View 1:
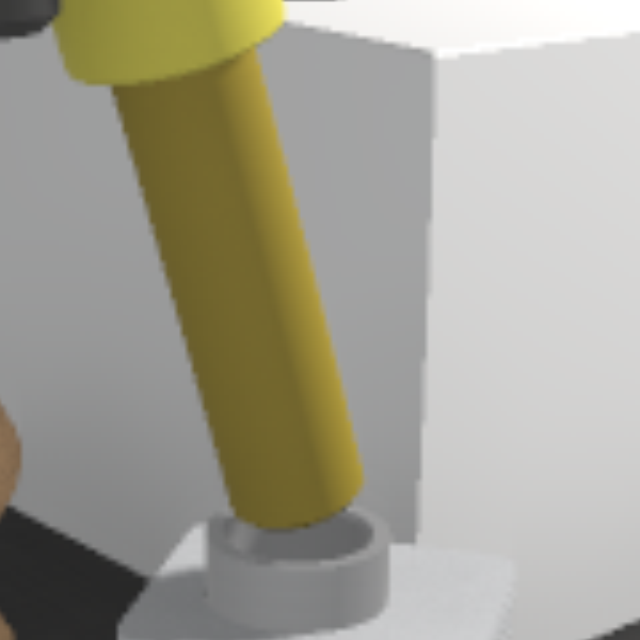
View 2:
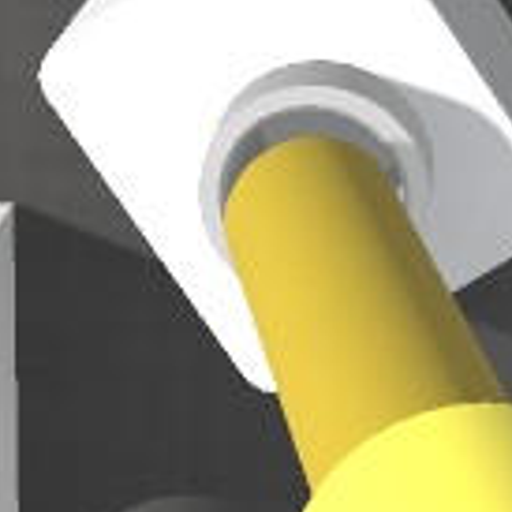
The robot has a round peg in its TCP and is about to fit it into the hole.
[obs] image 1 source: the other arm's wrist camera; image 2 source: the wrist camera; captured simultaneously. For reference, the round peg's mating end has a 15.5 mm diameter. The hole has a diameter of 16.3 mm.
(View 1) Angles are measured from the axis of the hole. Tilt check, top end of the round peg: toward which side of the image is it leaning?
Left

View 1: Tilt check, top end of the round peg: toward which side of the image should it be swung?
Right

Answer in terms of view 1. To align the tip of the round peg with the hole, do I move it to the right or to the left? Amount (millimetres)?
0 mm

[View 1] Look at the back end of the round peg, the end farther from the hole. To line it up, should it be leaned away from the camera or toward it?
Away

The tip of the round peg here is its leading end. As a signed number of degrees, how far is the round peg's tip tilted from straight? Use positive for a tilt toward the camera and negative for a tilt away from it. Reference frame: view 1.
-8°
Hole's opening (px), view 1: [297, 531]
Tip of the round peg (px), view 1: [299, 498]
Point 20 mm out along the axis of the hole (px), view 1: [301, 364]
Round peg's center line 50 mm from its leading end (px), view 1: [189, 89]
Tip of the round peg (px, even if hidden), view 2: [308, 212]
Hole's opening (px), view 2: [313, 197]
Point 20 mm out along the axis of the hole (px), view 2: [291, 282]
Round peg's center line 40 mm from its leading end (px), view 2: [408, 442]
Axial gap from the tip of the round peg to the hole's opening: 4 mm
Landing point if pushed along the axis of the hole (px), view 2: [312, 197]
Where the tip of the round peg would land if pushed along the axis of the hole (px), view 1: [298, 530]
